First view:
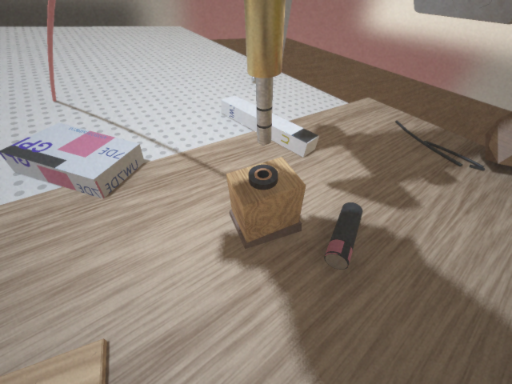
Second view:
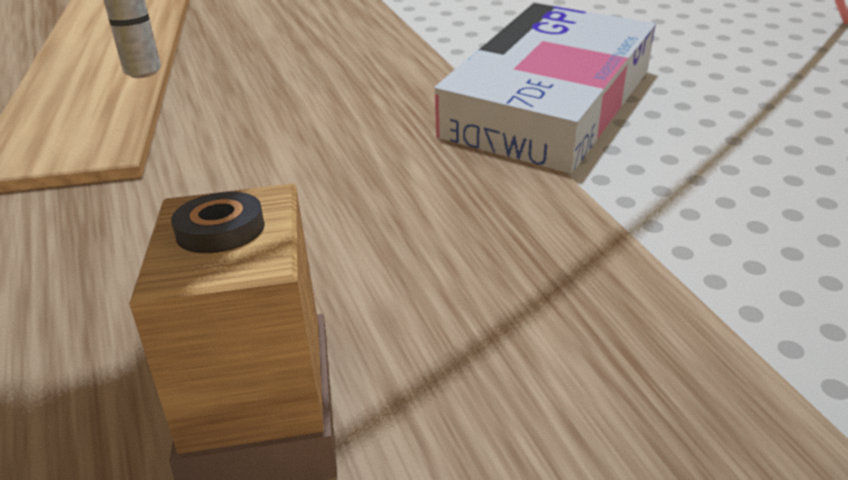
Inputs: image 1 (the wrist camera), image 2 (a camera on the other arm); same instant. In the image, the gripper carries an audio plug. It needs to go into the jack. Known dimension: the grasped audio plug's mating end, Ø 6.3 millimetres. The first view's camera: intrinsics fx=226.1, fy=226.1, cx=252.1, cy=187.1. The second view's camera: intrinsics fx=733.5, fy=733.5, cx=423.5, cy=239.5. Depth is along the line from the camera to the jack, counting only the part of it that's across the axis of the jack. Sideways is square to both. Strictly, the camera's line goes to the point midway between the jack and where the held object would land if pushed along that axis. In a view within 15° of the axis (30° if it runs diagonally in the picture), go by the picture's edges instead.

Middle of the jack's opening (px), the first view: (263, 174)
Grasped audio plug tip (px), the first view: (264, 142)
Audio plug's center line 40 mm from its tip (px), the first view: (264, 38)
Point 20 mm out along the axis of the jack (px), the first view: (263, 144)
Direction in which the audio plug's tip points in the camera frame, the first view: [0.03, 0.69, 0.72]
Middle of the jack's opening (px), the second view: (216, 211)
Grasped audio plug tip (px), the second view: (143, 74)
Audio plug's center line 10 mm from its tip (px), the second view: (128, 15)
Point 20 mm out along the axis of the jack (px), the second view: (193, 111)
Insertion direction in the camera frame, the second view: [0.06, 0.86, 0.51]
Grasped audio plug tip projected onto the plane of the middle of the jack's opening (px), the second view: (178, 209)
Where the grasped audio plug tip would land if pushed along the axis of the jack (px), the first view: (264, 184)

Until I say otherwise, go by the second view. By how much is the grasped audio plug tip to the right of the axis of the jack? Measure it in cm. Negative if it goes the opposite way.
-0.7

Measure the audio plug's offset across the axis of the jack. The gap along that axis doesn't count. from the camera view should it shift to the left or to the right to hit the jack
to the right

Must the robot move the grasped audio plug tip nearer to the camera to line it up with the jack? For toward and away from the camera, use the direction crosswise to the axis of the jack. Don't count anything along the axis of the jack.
Yes

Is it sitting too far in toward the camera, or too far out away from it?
Too far out away from it
